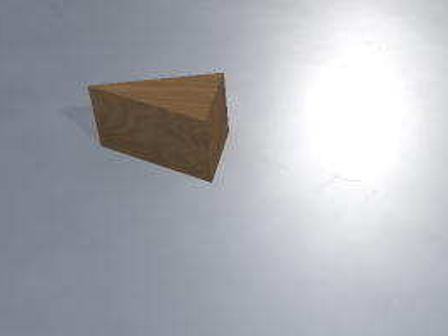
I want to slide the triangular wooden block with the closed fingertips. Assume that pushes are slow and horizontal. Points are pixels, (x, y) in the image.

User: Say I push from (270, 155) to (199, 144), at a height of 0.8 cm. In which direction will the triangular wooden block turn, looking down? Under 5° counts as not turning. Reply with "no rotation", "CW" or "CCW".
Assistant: no rotation
